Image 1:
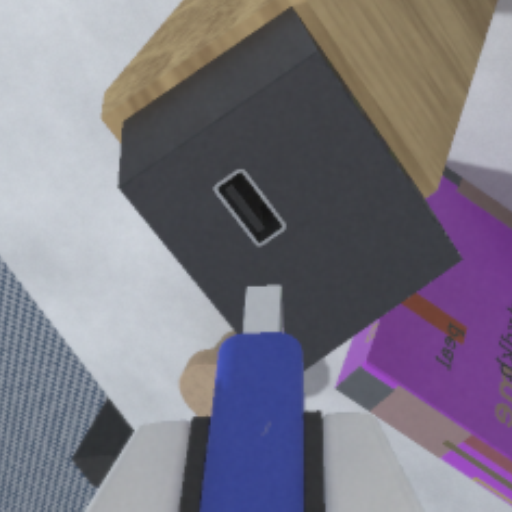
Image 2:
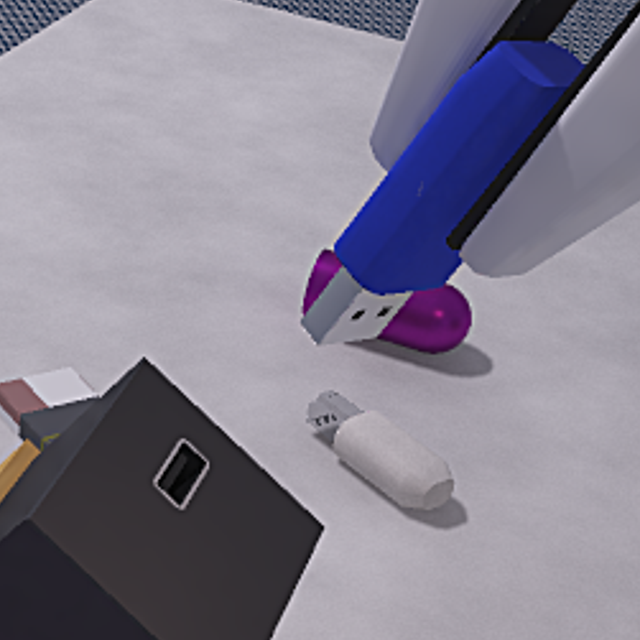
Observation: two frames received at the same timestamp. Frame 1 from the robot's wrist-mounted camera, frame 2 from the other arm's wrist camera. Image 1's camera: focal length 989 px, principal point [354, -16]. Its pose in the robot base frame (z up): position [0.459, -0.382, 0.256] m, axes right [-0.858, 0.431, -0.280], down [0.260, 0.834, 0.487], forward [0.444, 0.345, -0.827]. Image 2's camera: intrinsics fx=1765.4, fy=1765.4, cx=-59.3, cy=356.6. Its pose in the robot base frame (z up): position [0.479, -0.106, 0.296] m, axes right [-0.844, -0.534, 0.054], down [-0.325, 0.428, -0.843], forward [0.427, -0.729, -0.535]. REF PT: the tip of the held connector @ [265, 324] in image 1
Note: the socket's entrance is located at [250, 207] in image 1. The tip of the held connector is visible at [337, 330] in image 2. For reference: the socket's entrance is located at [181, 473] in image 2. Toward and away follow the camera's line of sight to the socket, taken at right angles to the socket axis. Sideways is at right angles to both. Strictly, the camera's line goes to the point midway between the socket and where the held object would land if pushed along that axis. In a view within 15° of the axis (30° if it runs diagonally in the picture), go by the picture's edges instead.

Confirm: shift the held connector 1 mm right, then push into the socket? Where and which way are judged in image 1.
Not yet. Tilt the held connector's tail end 9° right and 4° toward the camera, pivoting on its leading end. Turn it 31° counterclockwise, as seen from its tail end. Then make that move, and slide it straight in.
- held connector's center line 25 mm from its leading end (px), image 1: [258, 478]
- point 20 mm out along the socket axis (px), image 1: [263, 268]
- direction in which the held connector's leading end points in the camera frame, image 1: [-0.05, -0.31, 0.95]
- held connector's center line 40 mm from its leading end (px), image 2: [518, 101]
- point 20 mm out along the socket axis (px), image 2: [271, 398]
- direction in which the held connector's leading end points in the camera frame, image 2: [-0.40, 0.67, 0.63]
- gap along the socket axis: 34 mm
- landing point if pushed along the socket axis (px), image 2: [177, 465]
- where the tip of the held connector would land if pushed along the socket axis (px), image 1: [242, 208]
